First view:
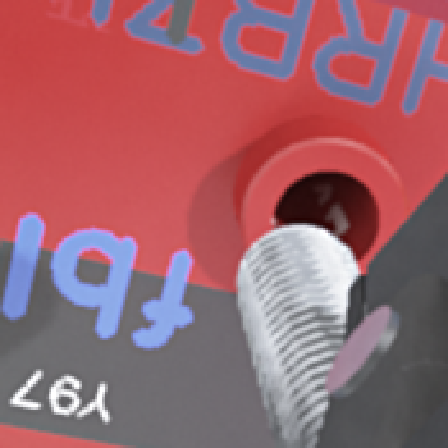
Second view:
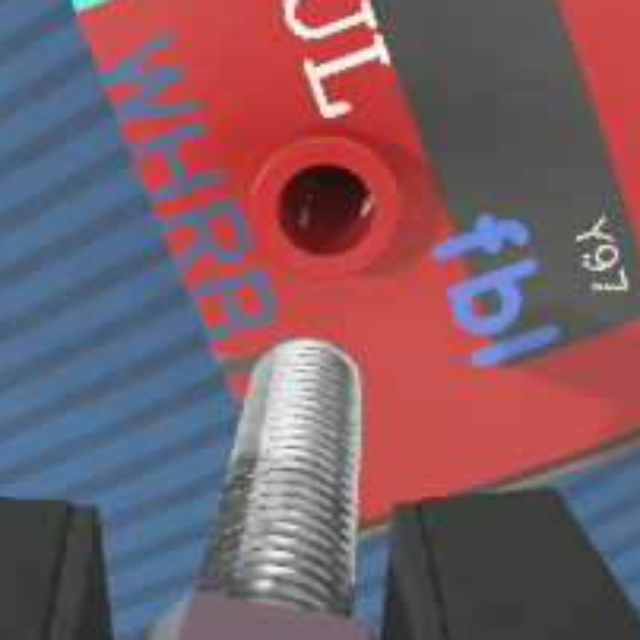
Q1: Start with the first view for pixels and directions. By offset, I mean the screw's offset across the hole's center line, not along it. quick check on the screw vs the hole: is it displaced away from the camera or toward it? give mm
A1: toward the camera, 7 mm
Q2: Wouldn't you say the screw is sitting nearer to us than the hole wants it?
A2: Yes
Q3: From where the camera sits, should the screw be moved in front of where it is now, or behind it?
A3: behind
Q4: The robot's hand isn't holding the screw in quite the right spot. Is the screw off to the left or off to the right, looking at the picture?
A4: It's off to the left.
